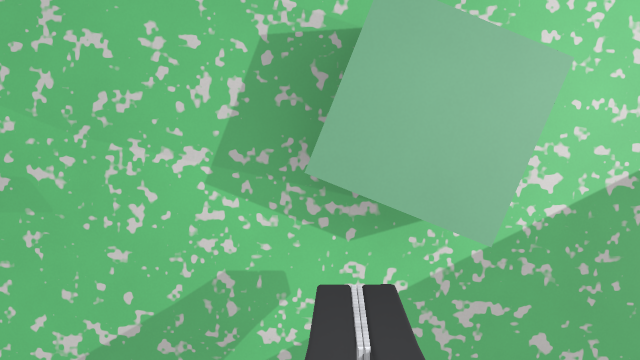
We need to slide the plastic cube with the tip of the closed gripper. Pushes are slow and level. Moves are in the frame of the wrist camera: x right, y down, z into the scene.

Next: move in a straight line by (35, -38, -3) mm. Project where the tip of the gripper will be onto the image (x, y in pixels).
(480, 166)

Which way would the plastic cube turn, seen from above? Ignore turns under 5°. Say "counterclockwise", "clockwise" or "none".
counterclockwise

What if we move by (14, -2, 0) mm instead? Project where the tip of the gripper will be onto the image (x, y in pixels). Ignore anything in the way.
(403, 291)

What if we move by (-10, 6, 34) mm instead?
(321, 292)

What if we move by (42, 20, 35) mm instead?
(466, 331)
